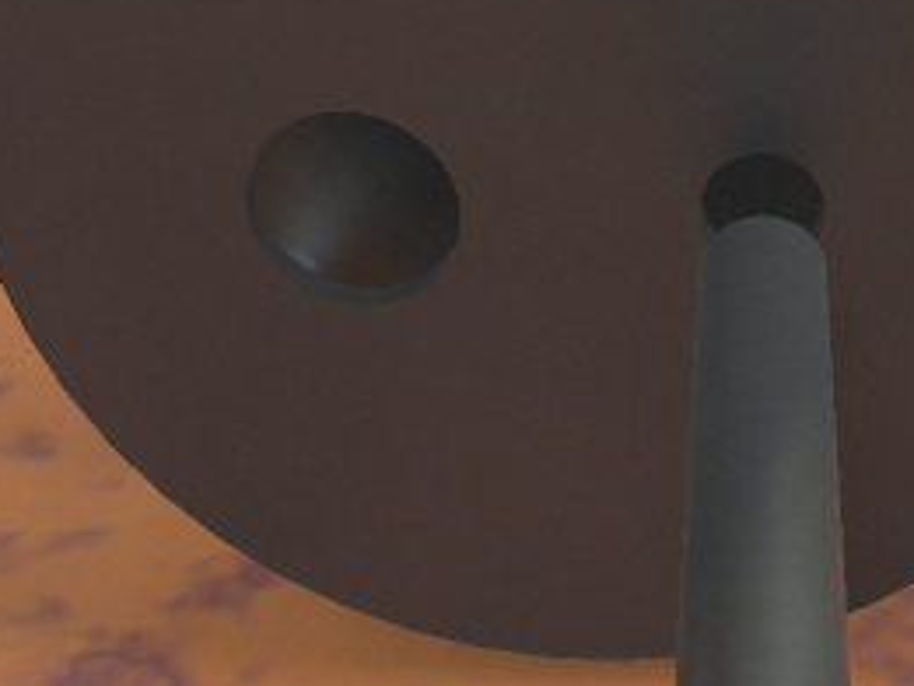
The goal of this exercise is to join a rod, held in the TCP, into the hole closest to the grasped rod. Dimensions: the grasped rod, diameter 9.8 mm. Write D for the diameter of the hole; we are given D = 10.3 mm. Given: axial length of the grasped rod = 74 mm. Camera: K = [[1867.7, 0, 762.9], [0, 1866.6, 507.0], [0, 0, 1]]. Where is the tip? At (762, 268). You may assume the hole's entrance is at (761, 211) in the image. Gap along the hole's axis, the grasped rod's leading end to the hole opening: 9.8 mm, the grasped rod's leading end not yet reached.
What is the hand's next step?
It's lined up and straight, so slide it straight in.
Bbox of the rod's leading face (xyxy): [708, 220, 815, 315]
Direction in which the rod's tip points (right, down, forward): [0.00, -0.58, 0.81]
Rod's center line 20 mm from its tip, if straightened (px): (762, 408)
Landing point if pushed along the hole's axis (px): (762, 211)
